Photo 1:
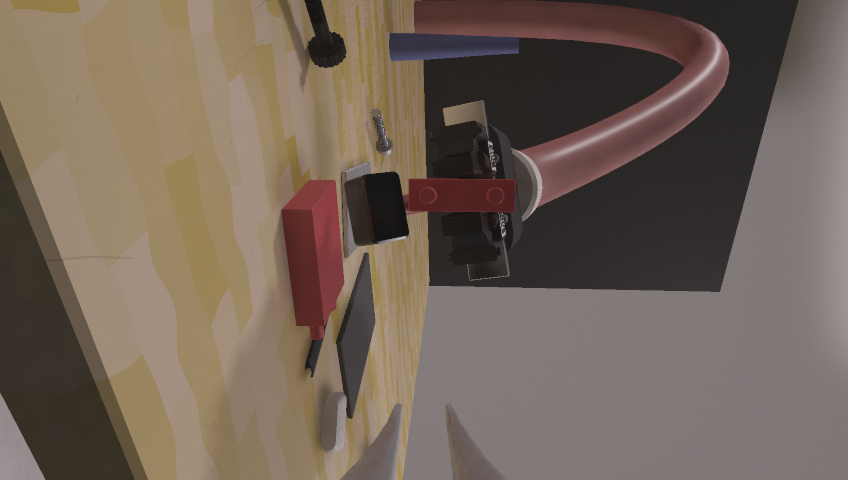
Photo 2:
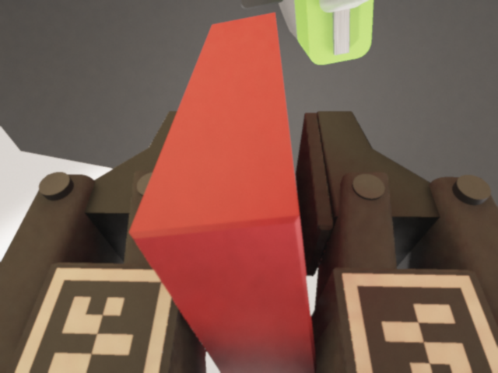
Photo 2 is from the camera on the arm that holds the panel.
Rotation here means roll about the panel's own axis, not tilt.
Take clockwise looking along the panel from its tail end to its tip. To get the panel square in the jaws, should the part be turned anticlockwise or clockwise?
Clockwise
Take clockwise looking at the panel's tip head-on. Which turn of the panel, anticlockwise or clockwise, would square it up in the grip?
Anticlockwise
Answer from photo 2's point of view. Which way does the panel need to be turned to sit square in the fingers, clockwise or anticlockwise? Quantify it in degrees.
Clockwise, 10 degrees
